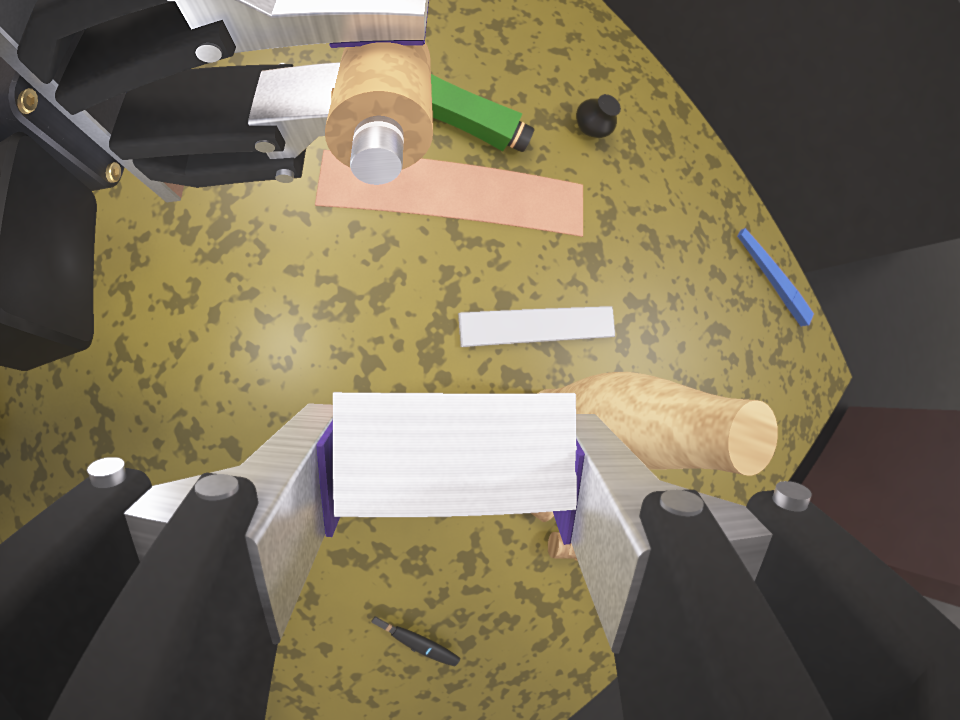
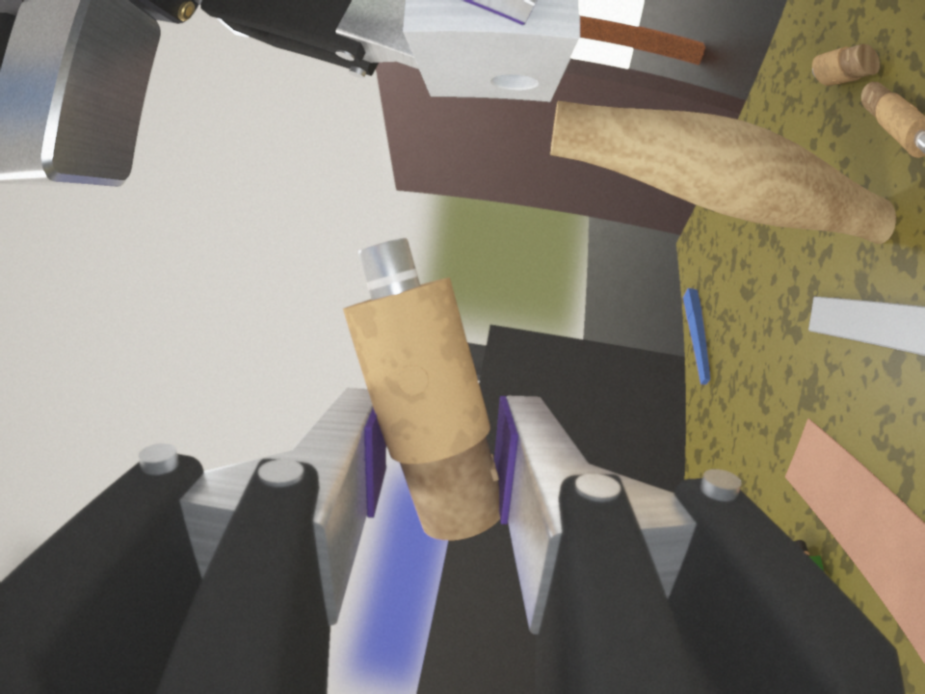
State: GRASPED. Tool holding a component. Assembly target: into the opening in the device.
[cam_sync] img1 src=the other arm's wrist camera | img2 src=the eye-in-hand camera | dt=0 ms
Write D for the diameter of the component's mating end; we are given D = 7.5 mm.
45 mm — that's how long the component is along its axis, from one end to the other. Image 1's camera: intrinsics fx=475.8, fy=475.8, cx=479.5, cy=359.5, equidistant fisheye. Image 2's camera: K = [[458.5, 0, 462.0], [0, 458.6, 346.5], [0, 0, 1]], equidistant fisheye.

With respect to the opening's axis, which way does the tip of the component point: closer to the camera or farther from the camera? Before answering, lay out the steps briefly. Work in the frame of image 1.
Tip at (376, 166)
30 mm back along its center line: (385, 62)
If it were straight, that would be at (392, 22)
The difference has a component of 34.1 px farther from the camera
At about 3.78 px/mm, that's 34.1 / 3.78 = 9.0 mm
Its back end leans asin(9.0 / 30) = 17° that way, so its tip points closer to the camera
Answer: closer
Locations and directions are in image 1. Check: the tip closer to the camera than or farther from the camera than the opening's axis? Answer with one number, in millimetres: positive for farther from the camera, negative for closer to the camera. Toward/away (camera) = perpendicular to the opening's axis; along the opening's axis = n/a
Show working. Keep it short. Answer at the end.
Image 1: tip at (376, 166), opening at (480, 399)
Image 2: tip at (382, 244), opening at (514, 82)
Let g be the gap along the axis, d the offset away from image 1's camera, and s the offset to the right in image 1
s ≈ -16.3 mm
In image 1 it looks 31.9 mm out along the axis: 1.0 g - 0.04 d = 31.9
In image 2 it looks -18.0 mm across the axis (right is positive): 0.99 d - 0.1 s = -18.0
Solving: g = 31.1 mm, d = -19.8 mm
Answer: -19.8
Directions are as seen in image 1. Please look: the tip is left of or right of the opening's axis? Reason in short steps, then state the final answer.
Tip at (376, 166), opening at (480, 399)
Gap along the axis ≈ 31.0 mm
Pushed straight in, it lands at (365, 392)
Its miss has a component of 113.6 px left
Scale that way ≈ 6.95 px/mm
Offset = 113.6 / 6.95 = 16.3 mm
Answer: left
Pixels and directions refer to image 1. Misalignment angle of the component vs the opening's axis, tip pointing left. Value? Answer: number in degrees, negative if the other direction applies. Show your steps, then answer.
Tip at (376, 166)
30 mm back along its center line: (385, 62)
If it were straight, that would be at (392, 22)
The difference has a component of 8.8 px left
At about 5.67 px/mm, that's 8.8 / 5.67 = 1.6 mm
Its back end leans asin(1.6 / 30) = 3° that way, so its tip points right
Answer: -3
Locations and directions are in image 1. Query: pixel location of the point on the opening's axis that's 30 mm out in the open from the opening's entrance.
(479, 228)
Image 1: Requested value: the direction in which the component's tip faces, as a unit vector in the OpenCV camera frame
[0.09, 0.91, -0.41]
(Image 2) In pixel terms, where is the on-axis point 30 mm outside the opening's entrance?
(507, 241)
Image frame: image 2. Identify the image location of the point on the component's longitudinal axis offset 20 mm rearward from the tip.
(419, 374)
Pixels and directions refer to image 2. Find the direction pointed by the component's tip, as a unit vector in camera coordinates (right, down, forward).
[-0.26, -0.95, -0.18]
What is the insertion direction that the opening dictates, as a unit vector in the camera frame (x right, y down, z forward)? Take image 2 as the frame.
[0.04, -0.97, -0.24]
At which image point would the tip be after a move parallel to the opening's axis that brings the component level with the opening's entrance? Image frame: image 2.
(393, 44)
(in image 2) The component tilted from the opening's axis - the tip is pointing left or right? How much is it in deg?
17° left
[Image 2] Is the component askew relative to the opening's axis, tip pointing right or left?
left
